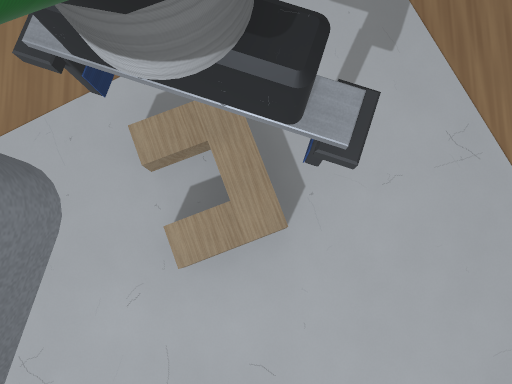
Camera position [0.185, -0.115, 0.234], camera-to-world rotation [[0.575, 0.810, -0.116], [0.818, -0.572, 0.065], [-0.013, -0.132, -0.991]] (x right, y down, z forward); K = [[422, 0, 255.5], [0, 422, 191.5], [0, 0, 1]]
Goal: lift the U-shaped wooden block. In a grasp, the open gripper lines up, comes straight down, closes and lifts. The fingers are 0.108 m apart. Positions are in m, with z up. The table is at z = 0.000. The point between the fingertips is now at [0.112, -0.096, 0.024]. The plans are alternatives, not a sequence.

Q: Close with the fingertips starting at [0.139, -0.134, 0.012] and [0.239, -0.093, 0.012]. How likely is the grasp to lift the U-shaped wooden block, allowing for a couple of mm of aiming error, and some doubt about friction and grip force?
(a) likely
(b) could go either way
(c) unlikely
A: a

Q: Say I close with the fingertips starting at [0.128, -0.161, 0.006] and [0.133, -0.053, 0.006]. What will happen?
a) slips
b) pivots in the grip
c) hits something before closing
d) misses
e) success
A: e

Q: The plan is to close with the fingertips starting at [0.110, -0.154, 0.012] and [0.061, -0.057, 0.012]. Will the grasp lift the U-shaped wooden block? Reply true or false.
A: false
